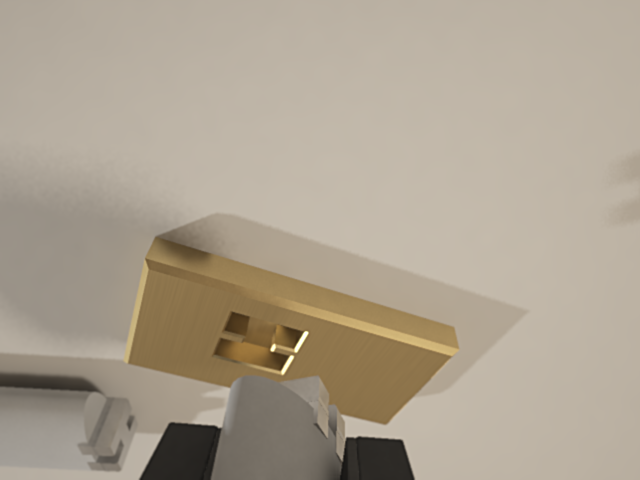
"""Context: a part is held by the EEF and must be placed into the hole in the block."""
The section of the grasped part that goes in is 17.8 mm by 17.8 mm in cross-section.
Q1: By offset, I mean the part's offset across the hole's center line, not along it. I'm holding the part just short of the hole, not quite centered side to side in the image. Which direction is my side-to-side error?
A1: Rightward.
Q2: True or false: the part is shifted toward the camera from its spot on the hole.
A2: True
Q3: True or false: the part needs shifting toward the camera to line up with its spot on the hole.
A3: False
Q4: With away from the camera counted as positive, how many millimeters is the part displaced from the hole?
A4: -15 mm
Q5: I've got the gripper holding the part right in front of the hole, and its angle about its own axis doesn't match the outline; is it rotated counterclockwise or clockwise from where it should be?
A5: It's rotated 40° counterclockwise from where it should be.
